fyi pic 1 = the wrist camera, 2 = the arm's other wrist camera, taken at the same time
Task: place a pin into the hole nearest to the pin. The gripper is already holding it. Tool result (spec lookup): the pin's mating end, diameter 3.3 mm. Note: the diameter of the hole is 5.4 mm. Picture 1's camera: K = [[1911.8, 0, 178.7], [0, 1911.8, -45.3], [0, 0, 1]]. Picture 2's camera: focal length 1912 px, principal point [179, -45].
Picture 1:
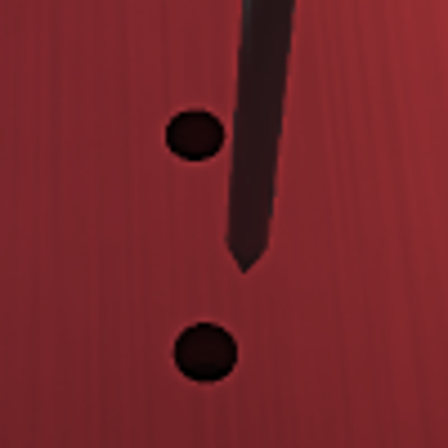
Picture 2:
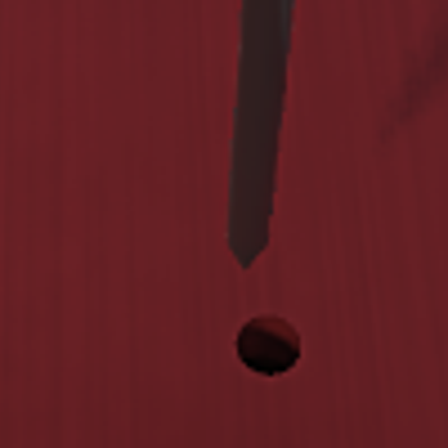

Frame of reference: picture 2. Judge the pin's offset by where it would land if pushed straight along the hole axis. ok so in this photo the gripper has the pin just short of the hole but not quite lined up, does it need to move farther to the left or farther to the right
farther to the right
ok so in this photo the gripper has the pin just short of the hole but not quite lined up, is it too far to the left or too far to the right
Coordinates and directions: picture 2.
too far to the left
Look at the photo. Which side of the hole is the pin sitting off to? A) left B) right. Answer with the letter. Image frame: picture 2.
A
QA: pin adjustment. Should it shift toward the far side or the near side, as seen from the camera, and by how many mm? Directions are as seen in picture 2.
Far side, 1 mm
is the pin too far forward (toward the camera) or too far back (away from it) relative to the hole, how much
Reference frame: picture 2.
too far forward, 1 mm
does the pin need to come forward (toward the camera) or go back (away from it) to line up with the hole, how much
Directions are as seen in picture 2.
back, 1 mm
